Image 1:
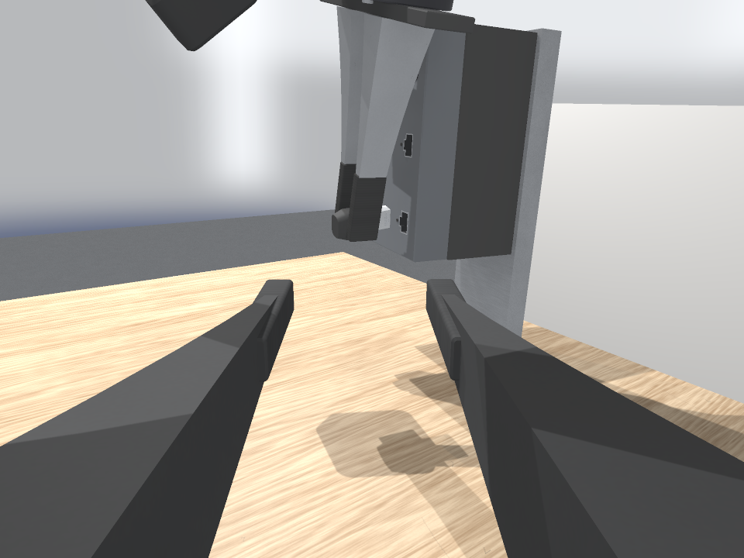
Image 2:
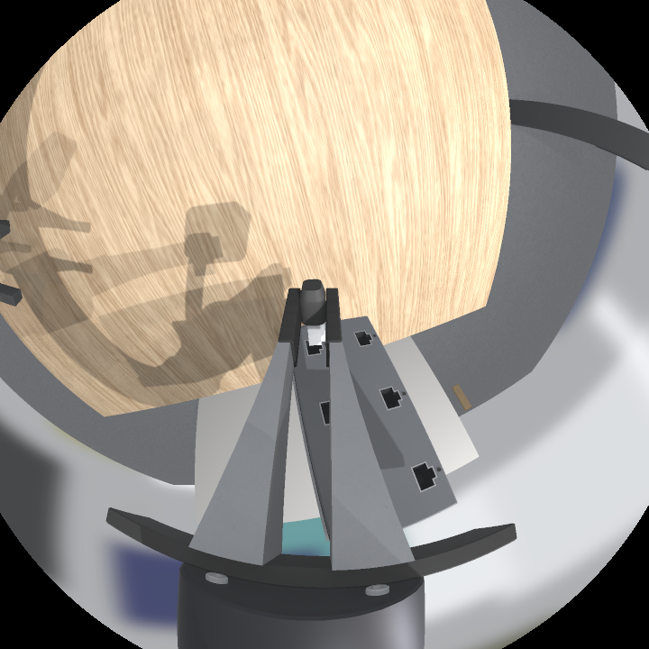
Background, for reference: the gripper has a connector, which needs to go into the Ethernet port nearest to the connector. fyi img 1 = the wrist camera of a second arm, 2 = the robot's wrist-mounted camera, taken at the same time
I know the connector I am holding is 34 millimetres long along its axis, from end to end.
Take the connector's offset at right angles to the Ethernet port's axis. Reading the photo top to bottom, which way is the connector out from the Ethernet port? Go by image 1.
Toward the top
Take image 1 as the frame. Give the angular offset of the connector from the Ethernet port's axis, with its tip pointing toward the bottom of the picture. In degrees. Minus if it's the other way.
-7.1
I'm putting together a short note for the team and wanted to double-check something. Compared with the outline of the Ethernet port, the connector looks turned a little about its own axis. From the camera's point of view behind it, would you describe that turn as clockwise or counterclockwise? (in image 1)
Clockwise
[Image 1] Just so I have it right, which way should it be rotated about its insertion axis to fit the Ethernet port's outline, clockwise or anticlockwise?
Anticlockwise
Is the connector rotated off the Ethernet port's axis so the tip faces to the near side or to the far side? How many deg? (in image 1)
near side, 1.3°
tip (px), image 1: [387, 216]
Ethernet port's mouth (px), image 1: [404, 222]
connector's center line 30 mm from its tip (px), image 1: [341, 225]
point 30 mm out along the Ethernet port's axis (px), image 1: [358, 225]
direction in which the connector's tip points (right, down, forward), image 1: [0.89, -0.21, 0.39]
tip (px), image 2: [315, 339]
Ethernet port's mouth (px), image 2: [312, 346]
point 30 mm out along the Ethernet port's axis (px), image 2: [310, 308]
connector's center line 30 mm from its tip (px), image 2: [312, 291]
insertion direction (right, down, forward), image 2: [0.01, 0.76, 0.65]
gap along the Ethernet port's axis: 10.6 mm
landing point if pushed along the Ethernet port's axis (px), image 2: [316, 351]
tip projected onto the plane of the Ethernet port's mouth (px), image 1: [403, 215]
